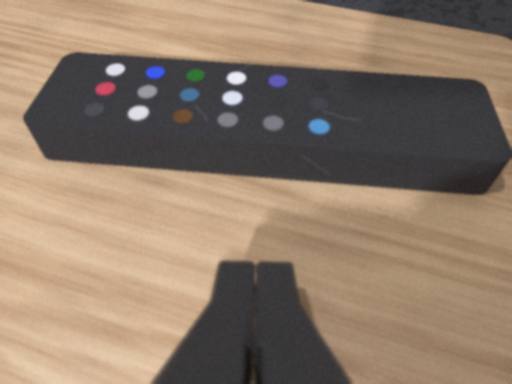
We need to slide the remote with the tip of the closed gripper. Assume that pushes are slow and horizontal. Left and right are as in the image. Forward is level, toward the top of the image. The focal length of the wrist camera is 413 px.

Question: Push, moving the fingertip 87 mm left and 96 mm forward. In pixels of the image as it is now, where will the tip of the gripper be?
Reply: (46, 72)

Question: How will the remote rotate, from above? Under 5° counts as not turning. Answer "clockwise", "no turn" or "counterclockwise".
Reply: clockwise

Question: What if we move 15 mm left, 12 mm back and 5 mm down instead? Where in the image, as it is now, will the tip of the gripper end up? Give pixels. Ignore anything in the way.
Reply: (199, 334)

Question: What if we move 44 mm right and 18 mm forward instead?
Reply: (399, 232)
